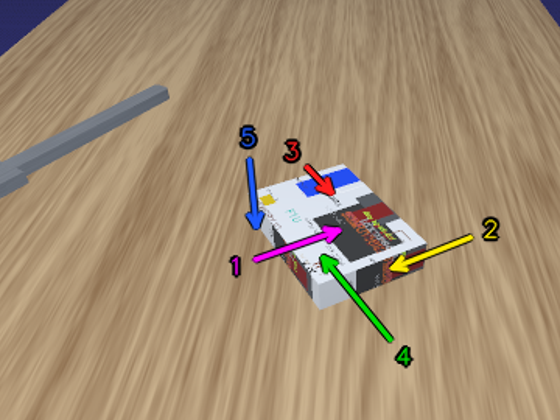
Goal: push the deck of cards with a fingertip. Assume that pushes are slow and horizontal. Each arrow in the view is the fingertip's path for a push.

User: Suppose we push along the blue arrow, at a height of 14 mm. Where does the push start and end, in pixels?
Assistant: From (249, 159) to (256, 226)

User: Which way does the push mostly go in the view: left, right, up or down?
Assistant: down

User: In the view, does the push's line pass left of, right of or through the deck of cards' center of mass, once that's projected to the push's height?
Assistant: Left of it

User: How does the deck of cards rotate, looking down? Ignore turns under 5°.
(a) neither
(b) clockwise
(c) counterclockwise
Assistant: c
